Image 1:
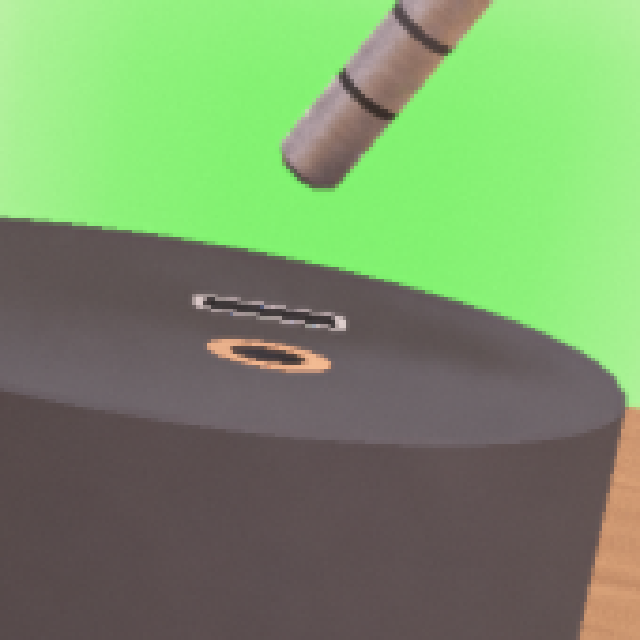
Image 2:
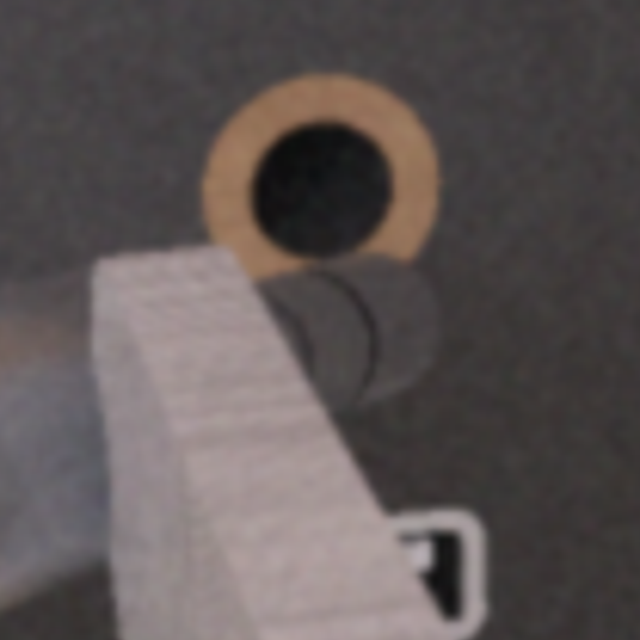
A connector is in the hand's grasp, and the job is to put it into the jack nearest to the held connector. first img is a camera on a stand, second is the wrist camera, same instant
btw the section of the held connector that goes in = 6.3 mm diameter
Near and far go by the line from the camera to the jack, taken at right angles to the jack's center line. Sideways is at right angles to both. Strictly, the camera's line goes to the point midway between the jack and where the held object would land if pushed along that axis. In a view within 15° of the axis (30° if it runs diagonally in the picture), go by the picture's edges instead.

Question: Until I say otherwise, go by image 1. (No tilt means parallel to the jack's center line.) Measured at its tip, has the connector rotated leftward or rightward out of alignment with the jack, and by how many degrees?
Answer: Leftward, 29°

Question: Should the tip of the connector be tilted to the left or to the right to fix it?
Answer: The tip should be tilted to the right.

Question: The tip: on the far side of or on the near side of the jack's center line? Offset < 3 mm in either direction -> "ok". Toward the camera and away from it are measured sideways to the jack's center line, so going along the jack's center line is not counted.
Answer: ok

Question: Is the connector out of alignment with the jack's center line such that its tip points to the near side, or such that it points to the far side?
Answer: Far side

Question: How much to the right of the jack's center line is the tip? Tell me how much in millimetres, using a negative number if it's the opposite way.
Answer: +0.2

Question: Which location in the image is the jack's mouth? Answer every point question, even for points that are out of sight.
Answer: (268, 355)

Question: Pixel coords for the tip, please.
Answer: (302, 173)

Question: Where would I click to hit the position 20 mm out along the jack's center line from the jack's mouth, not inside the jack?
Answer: (307, 130)

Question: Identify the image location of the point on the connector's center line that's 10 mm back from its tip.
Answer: (373, 87)

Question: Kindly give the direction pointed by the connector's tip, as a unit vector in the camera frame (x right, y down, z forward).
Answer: [-0.58, 0.63, 0.52]

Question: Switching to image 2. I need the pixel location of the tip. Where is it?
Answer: (377, 320)

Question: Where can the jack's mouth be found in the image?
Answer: (321, 191)

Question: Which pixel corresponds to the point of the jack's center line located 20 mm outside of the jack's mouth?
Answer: (397, 316)

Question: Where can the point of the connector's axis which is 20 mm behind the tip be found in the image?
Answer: (208, 377)

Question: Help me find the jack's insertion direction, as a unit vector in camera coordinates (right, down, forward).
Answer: [-0.06, -0.35, 0.93]

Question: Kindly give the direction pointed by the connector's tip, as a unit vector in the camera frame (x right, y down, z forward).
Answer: [0.44, -0.16, 0.88]

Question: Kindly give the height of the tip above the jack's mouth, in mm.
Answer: 16.1

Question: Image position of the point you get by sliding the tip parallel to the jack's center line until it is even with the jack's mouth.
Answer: (318, 219)

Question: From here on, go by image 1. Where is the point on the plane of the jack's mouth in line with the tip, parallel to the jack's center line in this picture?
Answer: (270, 352)

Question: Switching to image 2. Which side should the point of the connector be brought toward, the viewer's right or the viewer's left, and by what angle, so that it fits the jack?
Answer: The viewer's left, 20°

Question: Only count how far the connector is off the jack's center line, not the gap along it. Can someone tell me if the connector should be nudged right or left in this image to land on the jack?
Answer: It should be nudged right.

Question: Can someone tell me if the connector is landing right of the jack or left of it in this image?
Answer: It's landing left of it.
